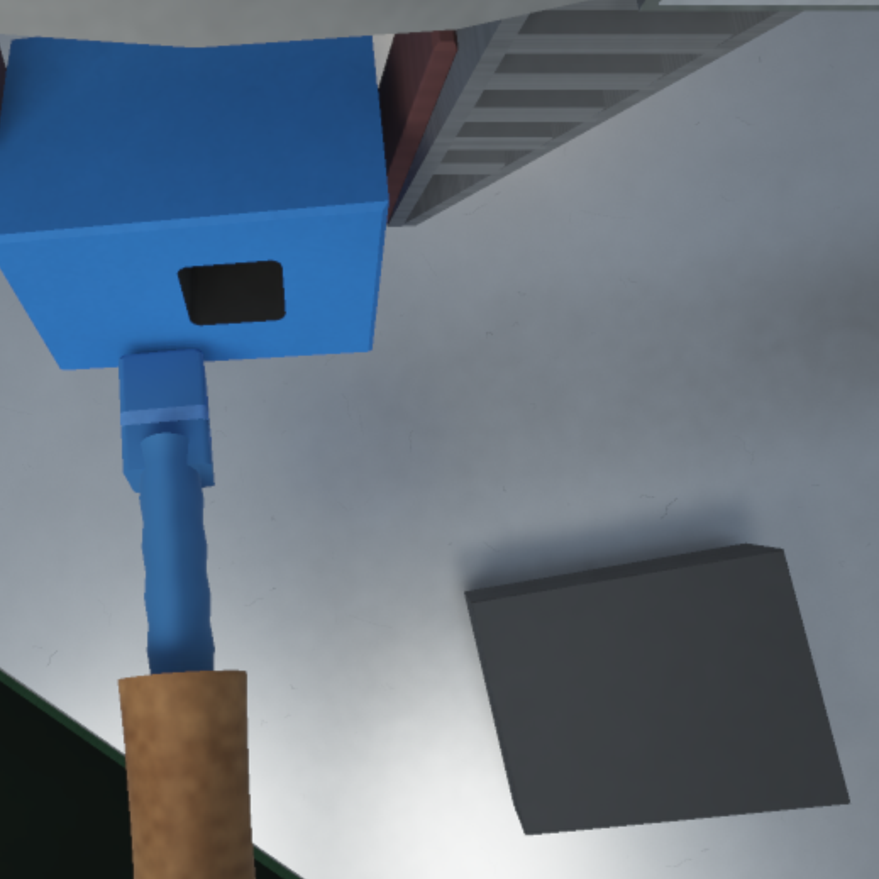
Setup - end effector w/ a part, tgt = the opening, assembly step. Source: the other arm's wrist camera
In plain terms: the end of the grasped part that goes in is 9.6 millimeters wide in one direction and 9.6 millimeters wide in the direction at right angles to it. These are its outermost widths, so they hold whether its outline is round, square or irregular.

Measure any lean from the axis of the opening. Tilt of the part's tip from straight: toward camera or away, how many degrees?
Toward, 6°
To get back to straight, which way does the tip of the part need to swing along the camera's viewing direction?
Away from the camera
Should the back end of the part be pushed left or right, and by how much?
Left, 5°
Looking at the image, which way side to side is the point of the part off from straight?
Left
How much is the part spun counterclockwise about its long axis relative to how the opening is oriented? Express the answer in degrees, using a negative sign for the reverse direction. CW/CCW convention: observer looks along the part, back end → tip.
-4
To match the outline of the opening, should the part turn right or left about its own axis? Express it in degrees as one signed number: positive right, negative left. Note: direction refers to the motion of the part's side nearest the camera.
-4
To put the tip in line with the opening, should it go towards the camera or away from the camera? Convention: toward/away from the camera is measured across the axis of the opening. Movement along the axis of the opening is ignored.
Towards
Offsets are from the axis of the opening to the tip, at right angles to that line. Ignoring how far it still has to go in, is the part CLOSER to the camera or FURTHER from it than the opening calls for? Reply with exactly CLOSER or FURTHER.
FURTHER
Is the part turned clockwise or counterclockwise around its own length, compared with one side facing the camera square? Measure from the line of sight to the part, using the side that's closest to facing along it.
Counterclockwise
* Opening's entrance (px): [233, 295]
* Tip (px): [163, 368]
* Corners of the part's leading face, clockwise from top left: [119, 355], [200, 347], [204, 379], [131, 386]
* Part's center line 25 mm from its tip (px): [176, 579]
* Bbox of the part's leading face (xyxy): [119, 347, 204, 386]
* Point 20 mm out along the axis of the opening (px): [233, 475]
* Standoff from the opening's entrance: 1.0 mm
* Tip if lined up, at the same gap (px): [233, 303]
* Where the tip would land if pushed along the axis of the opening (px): [164, 361]
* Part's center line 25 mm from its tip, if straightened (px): [156, 574]
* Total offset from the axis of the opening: 15.3 mm
